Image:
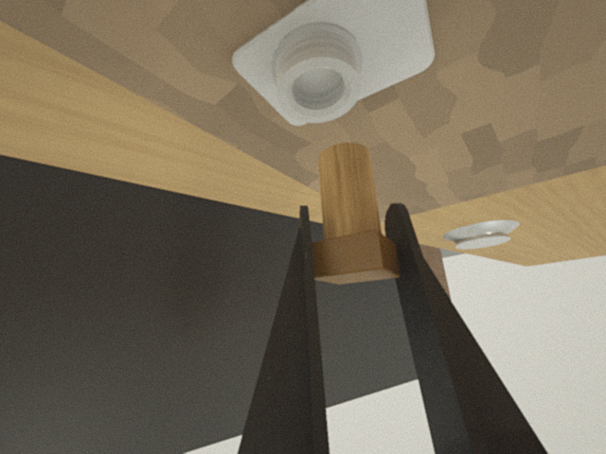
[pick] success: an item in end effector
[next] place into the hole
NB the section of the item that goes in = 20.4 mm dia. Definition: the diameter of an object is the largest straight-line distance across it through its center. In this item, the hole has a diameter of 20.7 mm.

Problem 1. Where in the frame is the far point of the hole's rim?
(321, 113)
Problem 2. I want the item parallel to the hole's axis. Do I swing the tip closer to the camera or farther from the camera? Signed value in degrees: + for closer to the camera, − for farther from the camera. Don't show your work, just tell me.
0
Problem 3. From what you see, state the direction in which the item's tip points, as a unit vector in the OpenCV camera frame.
[-0.05, -0.95, 0.32]
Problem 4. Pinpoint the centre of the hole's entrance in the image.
(318, 94)
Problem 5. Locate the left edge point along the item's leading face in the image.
(317, 161)
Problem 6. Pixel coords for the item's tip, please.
(343, 158)
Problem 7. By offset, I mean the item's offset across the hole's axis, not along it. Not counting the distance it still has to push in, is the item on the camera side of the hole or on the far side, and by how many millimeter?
On the far side, 10.3 mm.
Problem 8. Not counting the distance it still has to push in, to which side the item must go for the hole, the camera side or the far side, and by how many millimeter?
To the camera side, 10.3 mm.
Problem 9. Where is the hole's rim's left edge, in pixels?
(292, 98)
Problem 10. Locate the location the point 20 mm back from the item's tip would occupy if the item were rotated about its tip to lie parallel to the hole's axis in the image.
(348, 204)
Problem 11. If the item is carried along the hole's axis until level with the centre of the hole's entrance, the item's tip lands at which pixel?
(338, 110)
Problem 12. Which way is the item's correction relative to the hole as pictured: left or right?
Left
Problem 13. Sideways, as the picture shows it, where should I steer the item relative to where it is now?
Further left
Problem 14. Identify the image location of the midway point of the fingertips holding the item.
(347, 209)
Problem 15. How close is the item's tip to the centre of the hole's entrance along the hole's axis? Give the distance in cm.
2.31 cm
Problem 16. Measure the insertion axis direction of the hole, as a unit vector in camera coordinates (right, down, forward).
[-0.05, -0.95, 0.32]
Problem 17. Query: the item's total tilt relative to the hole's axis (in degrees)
0
